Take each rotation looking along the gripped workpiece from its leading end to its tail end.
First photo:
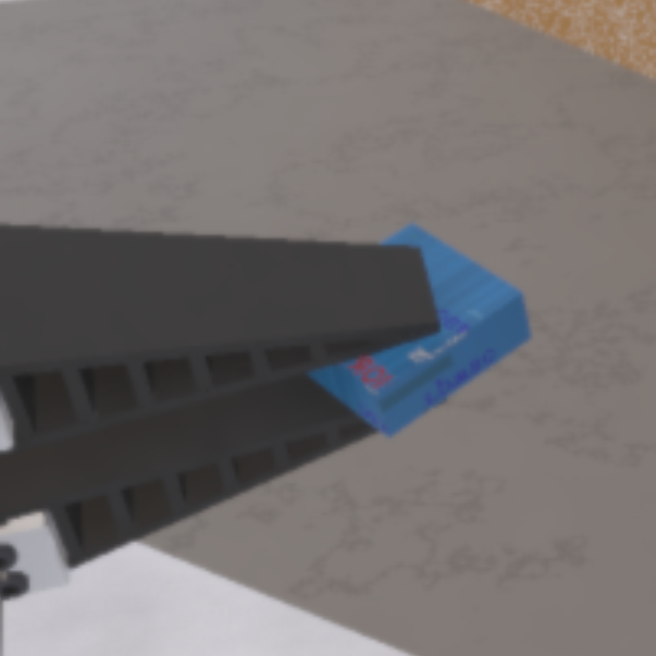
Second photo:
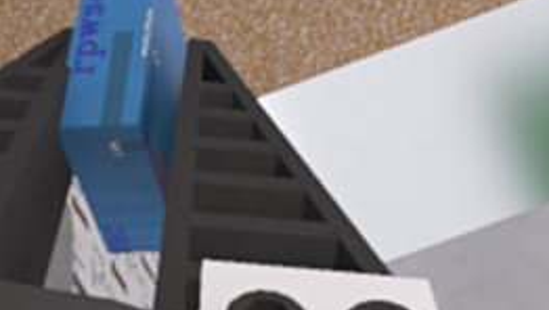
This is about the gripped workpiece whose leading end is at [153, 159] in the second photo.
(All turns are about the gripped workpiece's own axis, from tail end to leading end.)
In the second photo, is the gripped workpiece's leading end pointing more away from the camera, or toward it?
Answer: away
